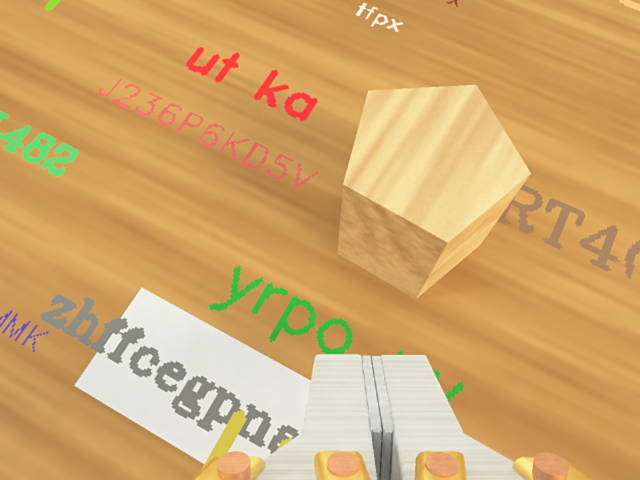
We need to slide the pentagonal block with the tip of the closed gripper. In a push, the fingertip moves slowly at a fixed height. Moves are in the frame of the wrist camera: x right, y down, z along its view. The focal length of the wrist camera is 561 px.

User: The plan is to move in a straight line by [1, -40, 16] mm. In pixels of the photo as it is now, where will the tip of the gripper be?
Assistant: [366, 188]

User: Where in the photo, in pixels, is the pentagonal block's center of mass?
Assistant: [417, 195]

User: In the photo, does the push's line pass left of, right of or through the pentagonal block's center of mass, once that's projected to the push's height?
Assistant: Left of it

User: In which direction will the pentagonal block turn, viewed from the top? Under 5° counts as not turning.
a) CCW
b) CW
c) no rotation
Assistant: b
